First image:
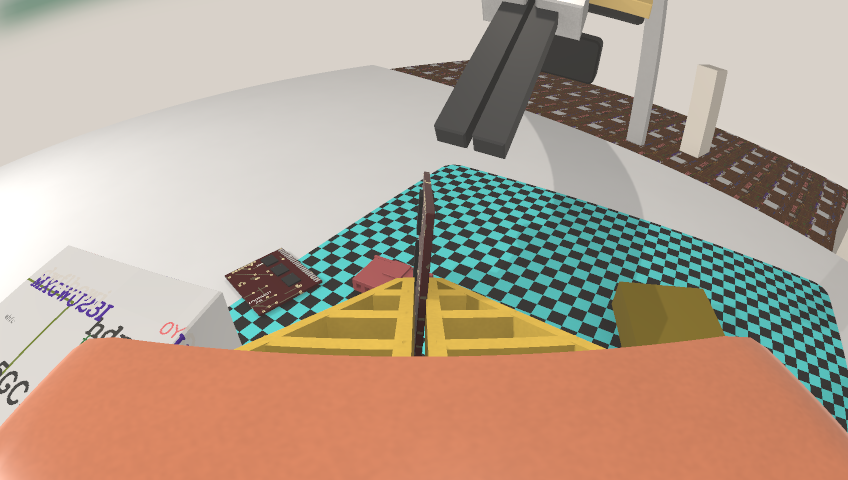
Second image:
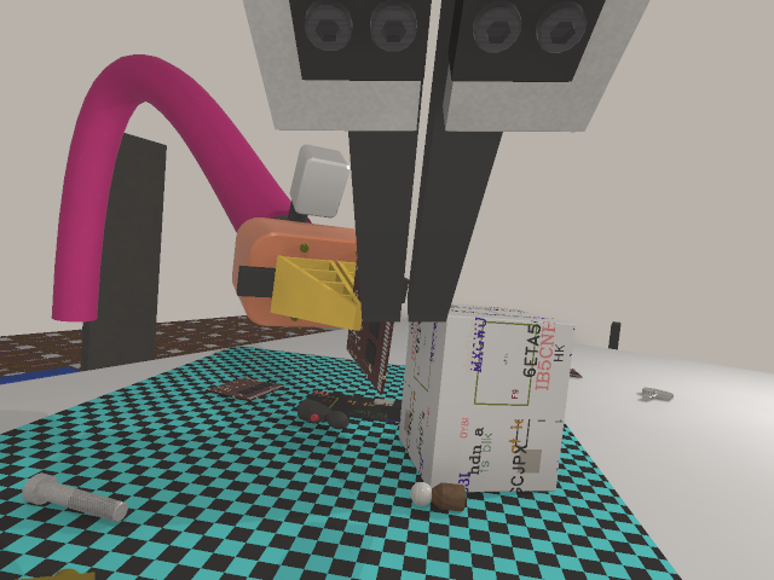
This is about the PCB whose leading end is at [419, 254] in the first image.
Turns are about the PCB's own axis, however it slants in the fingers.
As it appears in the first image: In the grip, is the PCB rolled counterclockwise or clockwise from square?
Clockwise
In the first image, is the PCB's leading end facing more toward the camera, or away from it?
Away
